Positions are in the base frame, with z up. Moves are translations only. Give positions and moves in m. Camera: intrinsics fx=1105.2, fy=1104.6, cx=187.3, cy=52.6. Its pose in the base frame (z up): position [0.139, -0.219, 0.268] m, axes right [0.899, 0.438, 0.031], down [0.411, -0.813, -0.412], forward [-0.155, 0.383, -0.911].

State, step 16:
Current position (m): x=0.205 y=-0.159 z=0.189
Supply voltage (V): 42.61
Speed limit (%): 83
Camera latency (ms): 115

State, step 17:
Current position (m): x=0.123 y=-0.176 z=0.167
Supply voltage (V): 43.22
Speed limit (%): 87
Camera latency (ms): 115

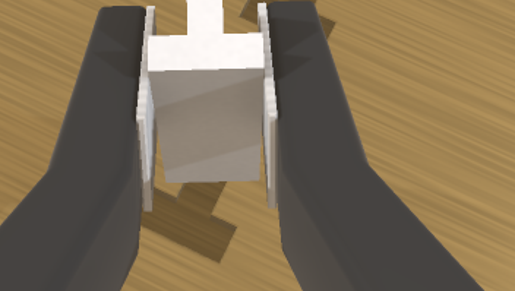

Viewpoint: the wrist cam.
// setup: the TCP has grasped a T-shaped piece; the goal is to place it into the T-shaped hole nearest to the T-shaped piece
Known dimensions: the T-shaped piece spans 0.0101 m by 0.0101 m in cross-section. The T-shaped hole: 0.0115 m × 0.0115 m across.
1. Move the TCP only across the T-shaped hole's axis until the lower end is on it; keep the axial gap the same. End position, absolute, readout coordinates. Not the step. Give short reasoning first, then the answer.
Now at x=0.123 y=-0.176 z=0.167
Move by x=0.000 y=-0.003 z=0.000
x: 0.123 + 0.000 = 0.123
y: -0.176 - 0.003 = -0.179
z: 0.167 + 0.000 = 0.167
So: x=0.123 y=-0.179 z=0.167
